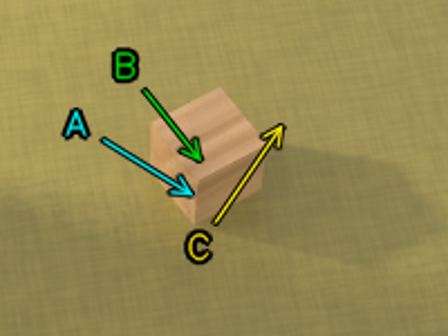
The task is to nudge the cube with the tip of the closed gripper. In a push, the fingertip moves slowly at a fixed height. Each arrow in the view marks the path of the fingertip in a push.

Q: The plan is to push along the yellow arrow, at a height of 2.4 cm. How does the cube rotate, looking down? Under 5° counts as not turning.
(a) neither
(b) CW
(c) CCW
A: c
